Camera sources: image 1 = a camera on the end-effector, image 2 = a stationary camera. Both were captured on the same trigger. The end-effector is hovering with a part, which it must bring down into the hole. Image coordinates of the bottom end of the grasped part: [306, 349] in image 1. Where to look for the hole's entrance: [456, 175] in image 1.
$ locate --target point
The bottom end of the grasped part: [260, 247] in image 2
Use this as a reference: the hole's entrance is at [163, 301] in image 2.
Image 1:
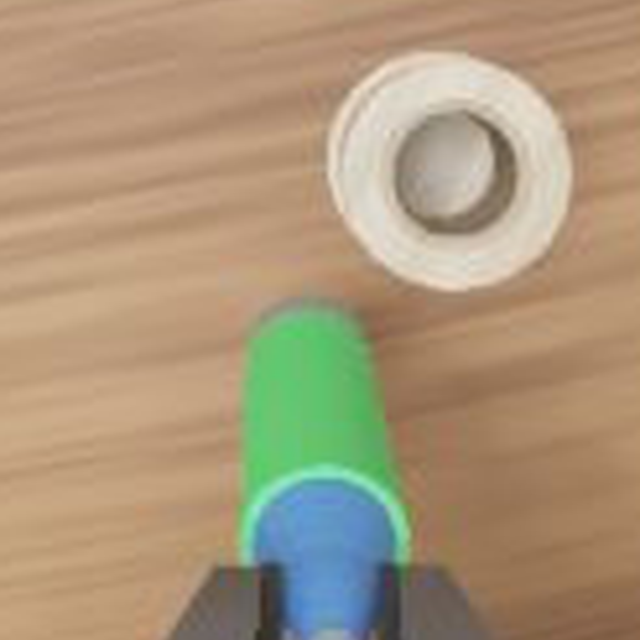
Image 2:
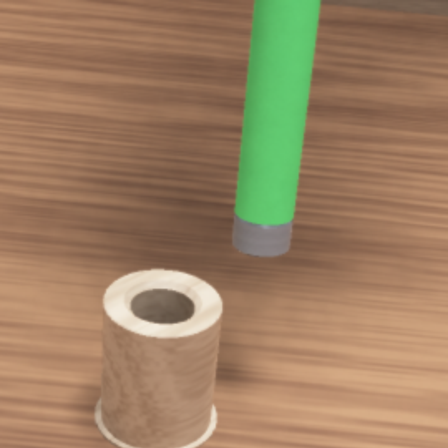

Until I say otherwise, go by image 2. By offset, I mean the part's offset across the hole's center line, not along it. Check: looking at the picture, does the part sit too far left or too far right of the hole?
Too far right
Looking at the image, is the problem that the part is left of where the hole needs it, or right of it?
It's right of it.
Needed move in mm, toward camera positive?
20.3 mm
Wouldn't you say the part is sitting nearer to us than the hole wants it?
No
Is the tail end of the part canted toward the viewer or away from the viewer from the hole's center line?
away
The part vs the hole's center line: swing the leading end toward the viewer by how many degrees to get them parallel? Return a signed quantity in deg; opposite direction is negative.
-7.1
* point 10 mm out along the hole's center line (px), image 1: [461, 179]
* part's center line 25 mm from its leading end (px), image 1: [311, 398]
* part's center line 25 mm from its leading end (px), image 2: [268, 171]
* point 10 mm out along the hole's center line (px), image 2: [164, 274]
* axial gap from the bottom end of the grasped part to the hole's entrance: 10.5 mm
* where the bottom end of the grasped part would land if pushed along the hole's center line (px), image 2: [257, 274]
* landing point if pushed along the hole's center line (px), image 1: [307, 339]
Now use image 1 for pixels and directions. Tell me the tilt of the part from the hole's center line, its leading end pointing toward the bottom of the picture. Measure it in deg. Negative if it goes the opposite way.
-6.8
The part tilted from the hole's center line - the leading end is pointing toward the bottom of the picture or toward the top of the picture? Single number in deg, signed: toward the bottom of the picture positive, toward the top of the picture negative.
-6.8
